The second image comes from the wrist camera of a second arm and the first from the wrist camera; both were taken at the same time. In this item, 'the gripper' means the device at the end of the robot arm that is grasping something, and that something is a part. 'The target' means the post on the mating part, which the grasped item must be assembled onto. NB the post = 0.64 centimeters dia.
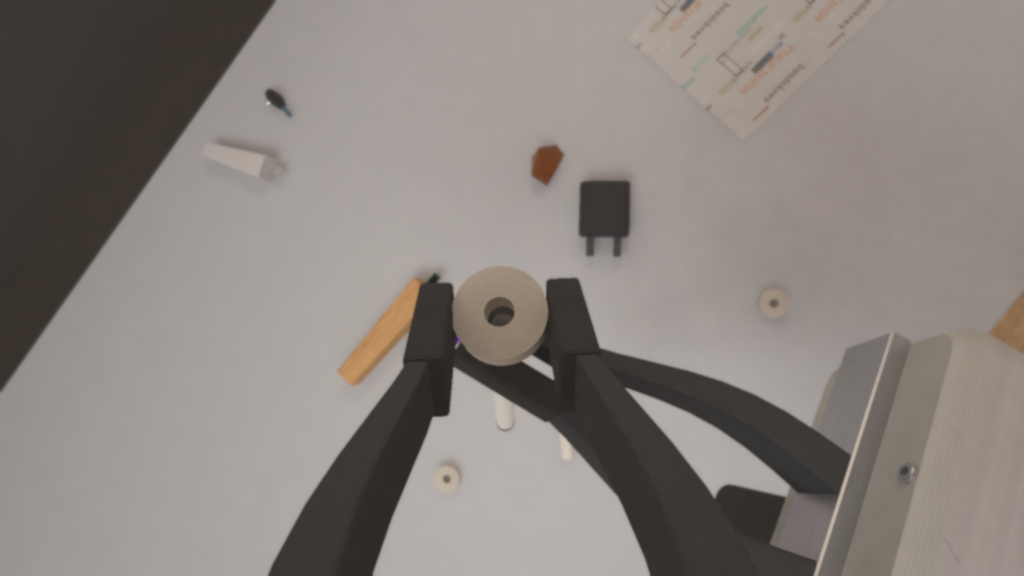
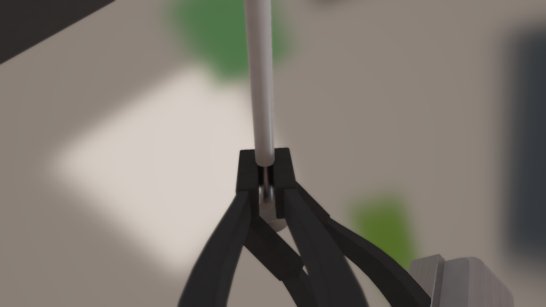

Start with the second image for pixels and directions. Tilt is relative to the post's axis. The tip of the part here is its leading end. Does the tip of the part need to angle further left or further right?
Further right
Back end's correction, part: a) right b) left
b
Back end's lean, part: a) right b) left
a
